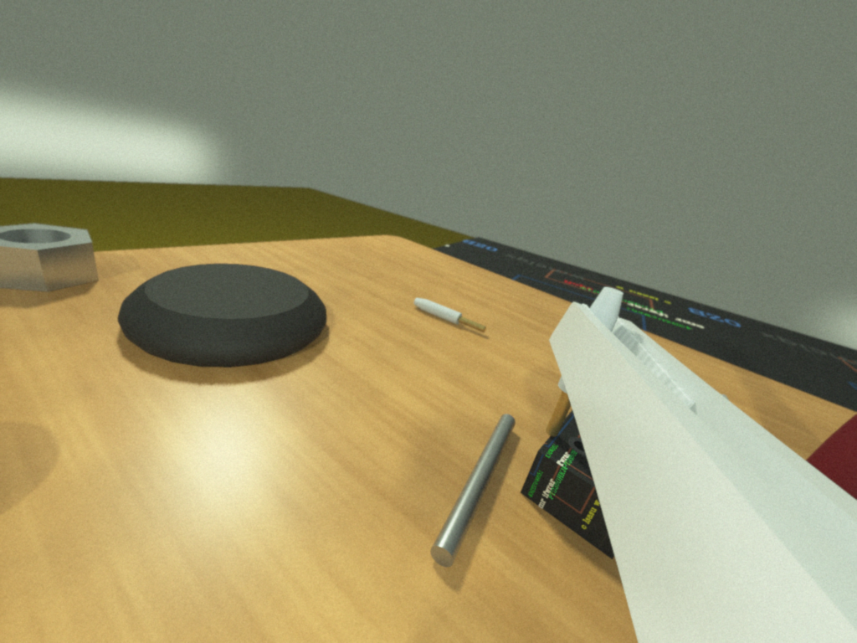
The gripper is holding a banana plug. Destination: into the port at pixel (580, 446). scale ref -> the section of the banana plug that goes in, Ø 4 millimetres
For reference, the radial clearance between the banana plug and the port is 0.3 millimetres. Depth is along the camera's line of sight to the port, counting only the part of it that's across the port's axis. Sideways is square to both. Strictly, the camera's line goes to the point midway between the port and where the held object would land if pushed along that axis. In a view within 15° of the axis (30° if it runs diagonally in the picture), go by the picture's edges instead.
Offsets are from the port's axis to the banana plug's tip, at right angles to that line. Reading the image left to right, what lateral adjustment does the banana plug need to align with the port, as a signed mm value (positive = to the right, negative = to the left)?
+9.5 mm
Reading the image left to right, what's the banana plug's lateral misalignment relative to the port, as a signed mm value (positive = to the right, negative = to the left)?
-9.5 mm
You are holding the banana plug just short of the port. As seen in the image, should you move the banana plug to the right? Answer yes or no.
Yes
